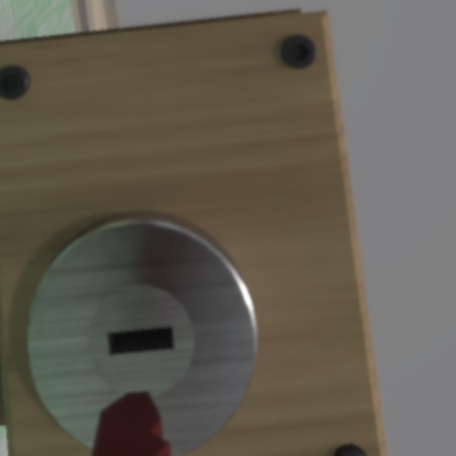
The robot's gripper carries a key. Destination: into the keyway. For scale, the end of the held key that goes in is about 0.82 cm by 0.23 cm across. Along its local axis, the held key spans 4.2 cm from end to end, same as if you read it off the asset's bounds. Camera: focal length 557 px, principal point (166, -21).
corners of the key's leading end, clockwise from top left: (127, 392), (148, 390), (149, 411), (129, 413)
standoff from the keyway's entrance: 6.9 mm
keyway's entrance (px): (140, 340)

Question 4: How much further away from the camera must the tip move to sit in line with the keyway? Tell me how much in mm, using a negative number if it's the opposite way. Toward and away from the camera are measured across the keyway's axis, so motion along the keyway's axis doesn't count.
-3.3

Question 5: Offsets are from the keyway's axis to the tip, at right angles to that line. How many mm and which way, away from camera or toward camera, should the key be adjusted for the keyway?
3.3 mm toward the camera.
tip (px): (138, 401)

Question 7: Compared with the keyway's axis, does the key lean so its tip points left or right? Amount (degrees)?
0°

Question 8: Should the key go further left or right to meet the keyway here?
left
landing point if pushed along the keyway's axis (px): (142, 366)
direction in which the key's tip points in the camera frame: [0.02, 0.11, 0.99]
